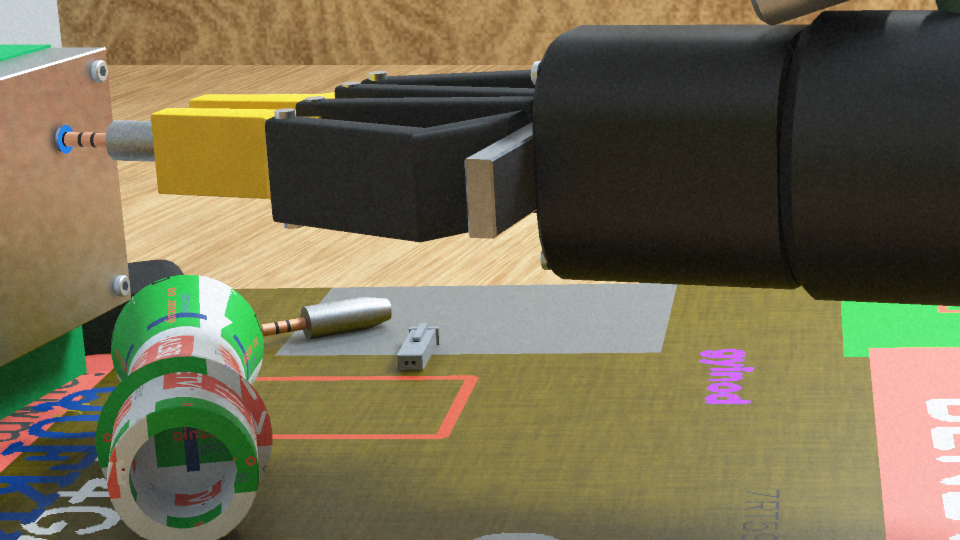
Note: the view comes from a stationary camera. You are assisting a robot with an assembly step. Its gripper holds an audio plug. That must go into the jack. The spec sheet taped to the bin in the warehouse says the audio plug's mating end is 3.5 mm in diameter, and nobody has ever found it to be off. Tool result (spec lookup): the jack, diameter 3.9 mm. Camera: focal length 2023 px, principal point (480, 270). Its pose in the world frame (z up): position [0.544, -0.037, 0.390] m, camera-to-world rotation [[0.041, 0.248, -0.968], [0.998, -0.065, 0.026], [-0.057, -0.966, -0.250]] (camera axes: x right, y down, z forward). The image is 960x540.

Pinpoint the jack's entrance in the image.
(66, 139)

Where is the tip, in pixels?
(66, 139)

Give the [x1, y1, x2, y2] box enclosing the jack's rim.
[61, 131, 70, 146]

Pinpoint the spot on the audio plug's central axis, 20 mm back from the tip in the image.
(138, 141)

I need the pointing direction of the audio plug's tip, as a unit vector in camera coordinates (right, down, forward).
[-0.93, -0.04, 0.37]

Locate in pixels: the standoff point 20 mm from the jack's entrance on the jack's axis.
(133, 140)

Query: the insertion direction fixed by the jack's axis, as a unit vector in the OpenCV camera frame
[-0.93, -0.04, 0.37]

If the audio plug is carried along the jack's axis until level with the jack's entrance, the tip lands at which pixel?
(3, 138)

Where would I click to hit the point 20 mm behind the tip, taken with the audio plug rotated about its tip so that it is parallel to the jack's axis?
(138, 140)

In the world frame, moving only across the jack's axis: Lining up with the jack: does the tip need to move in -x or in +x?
-x

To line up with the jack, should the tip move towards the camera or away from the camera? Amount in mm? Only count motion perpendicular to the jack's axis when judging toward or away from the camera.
away, 27.3 mm

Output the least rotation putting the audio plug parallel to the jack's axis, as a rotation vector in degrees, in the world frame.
[0, 0, 0]

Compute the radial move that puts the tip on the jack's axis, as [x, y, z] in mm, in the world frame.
[-24.4, 10.8, -5.6]

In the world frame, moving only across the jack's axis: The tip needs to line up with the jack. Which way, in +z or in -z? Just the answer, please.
-z
